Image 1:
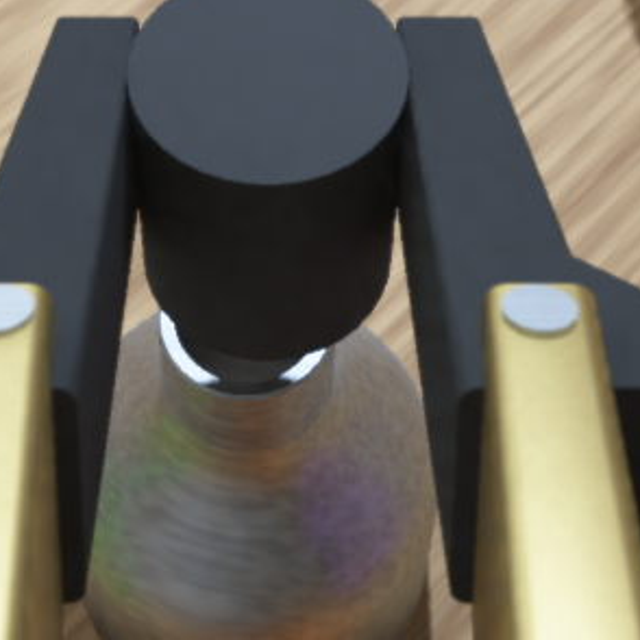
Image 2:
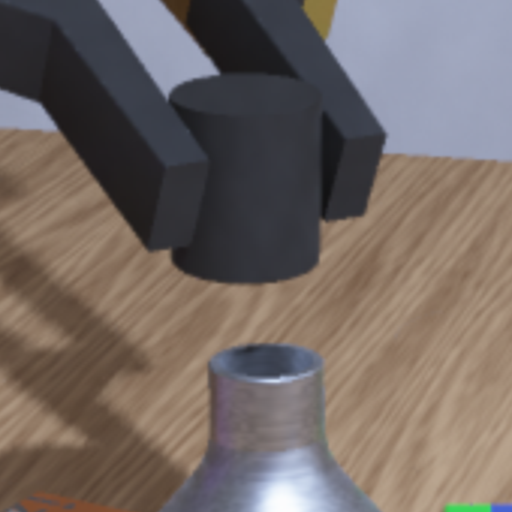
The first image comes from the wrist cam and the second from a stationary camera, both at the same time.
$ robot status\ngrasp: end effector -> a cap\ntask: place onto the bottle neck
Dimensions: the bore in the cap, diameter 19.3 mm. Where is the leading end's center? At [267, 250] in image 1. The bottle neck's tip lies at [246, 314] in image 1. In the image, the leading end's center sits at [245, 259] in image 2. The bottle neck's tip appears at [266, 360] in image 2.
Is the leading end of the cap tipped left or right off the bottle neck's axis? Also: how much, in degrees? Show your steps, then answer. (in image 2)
Leading end at [245, 259]
20 mm back along its center line: [245, 133]
If it were straight, that would be at [243, 131]
The difference has a component of 2.6 px right
At about 6.73 px/mm, that's 2.6 / 6.73 = 0.4 mm
Its top leans asin(0.4 / 20) = 1° that way, so its leading end points left
=> left, 1°
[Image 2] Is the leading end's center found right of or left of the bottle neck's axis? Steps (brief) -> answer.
Leading end at [245, 259], bottle neck at [266, 360]
Gap along the axis ≈ 15.8 mm
Pushed straight on, it lands at [247, 358]
Its miss has a component of 18.8 px left
Scale that way ≈ 6.55 px/mm
Offset = 18.8 / 6.55 = 2.9 mm
=> left
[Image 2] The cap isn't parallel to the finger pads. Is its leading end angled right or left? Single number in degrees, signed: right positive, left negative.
0
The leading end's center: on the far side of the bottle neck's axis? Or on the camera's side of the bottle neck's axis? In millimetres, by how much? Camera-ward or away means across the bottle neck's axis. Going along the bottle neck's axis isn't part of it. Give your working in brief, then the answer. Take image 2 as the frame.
Image 2: leading end at [245, 259], bottle neck at [266, 360]
Image 1: leading end at [267, 250], bottle neck at [246, 314]
Let g be the gap along the axis, d the offset away from image 2's camera, and s the offset to the right in image 2
s ≈ -2.9 mm
In image 2 it looks 15.3 mm out along the axis: 0.94 g + 0.33 d = 15.3
In image 1 it looks 5.6 mm out along the axis: 0.48 g - 0.76 d + 0.43 s = 5.6
Solving: g = 15.9 mm, d = 1.0 mm
=> far side, 1.0 mm
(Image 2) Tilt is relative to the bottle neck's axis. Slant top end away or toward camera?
away
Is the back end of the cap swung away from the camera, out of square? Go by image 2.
No
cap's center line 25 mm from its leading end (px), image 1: [267, 76]
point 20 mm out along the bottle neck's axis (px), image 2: [264, 235]
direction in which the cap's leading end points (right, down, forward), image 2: [-0.02, 0.94, 0.34]
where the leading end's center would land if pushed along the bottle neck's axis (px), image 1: [267, 336]
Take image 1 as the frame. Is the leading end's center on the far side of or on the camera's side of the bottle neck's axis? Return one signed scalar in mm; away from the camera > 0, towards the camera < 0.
-2.3
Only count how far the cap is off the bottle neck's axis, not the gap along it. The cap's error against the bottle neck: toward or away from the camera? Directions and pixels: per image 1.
Toward
